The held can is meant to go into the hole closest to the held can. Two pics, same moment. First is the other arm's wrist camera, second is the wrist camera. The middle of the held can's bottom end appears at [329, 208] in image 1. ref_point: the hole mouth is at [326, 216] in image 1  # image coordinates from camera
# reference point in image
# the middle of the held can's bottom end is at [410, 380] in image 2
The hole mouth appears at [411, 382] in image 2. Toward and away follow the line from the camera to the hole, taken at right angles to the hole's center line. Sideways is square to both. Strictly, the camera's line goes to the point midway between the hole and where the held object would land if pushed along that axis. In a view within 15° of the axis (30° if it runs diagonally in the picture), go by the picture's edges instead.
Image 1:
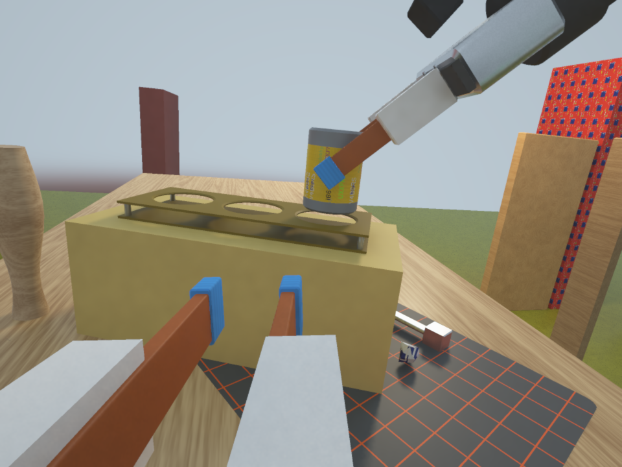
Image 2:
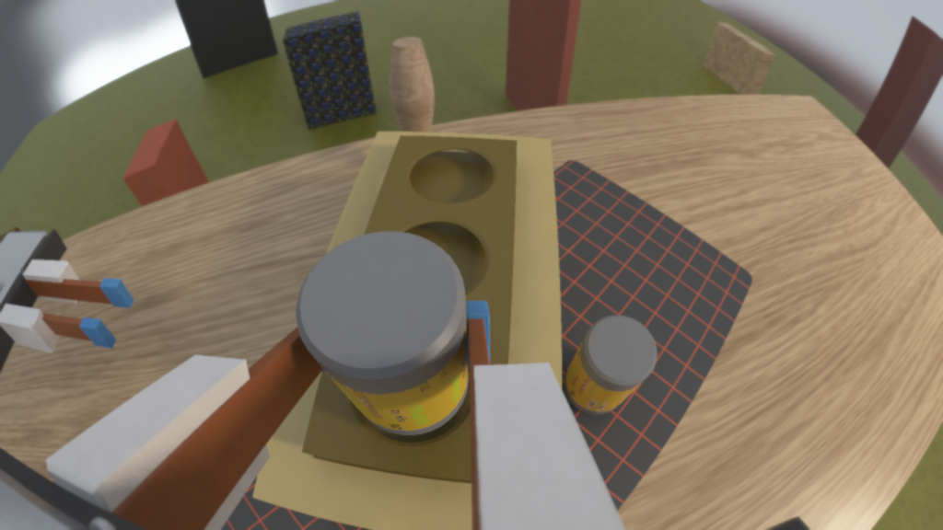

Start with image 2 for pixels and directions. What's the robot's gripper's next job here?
Shift the held can 0.2 cm farther from the camera. Then guide it straight in.
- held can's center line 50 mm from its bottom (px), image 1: [335, 148]
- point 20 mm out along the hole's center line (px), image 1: [328, 193]
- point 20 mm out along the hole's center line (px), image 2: [404, 364]
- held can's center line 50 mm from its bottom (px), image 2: [386, 320]
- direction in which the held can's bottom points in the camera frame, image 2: [0.01, 0.61, 0.79]
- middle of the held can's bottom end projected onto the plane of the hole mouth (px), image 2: [412, 386]
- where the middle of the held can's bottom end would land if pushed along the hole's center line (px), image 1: [328, 216]
